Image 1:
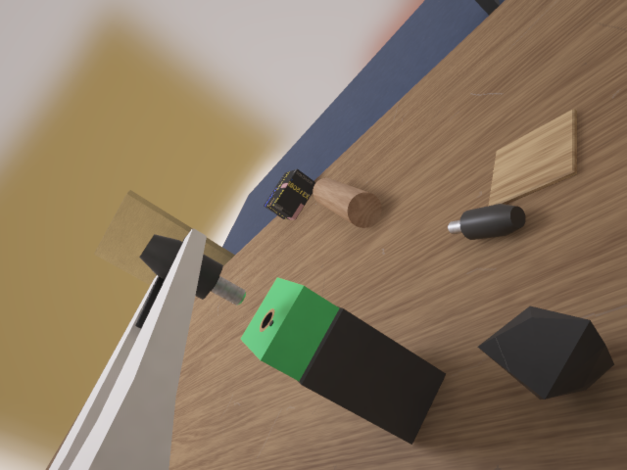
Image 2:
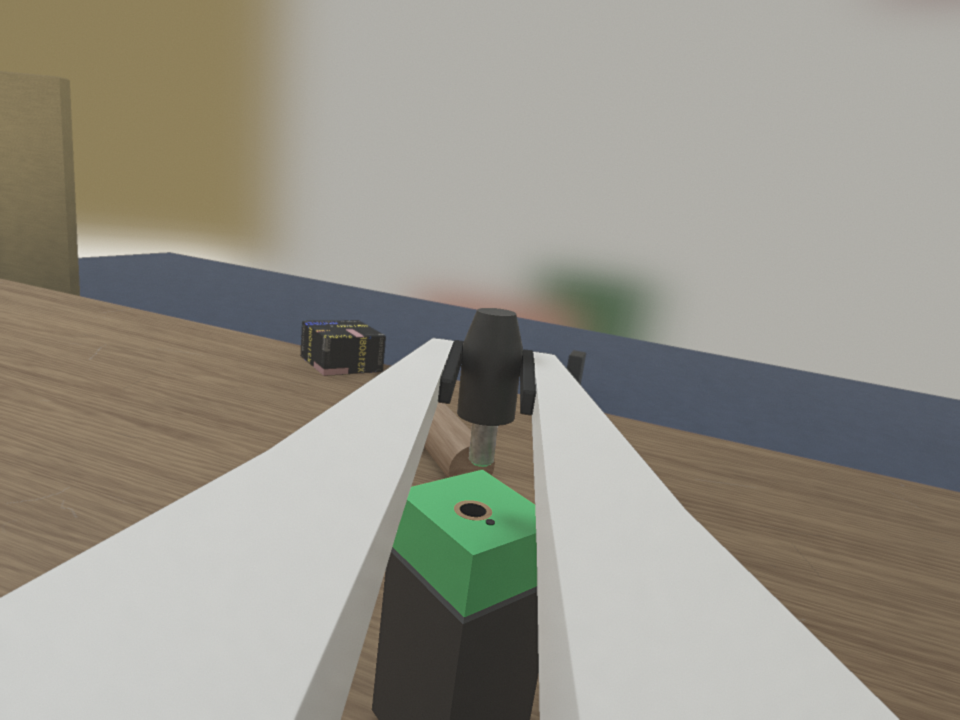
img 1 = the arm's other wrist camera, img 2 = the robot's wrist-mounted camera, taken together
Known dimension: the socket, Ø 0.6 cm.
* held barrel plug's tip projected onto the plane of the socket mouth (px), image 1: (268,314)
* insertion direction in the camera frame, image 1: [0.78, 0.54, 0.31]
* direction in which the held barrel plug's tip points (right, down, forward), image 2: [-0.09, 0.96, 0.26]
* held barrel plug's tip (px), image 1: (242,298)
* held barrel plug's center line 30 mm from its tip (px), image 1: (156,251)
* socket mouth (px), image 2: (473,510)
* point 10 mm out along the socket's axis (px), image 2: (478,468)
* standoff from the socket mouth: 10.1 mm
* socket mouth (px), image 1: (267,320)
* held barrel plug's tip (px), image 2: (481,462)
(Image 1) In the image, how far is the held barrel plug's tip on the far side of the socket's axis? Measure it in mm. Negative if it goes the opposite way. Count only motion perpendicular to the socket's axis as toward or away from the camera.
1.6
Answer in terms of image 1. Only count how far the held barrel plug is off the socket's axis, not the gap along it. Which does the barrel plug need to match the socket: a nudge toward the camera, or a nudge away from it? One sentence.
It needs a nudge toward the camera.
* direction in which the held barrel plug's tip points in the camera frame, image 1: [0.80, 0.52, 0.30]
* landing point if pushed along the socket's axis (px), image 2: (475,504)
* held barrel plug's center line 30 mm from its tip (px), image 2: (495,327)
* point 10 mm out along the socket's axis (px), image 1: (240,305)
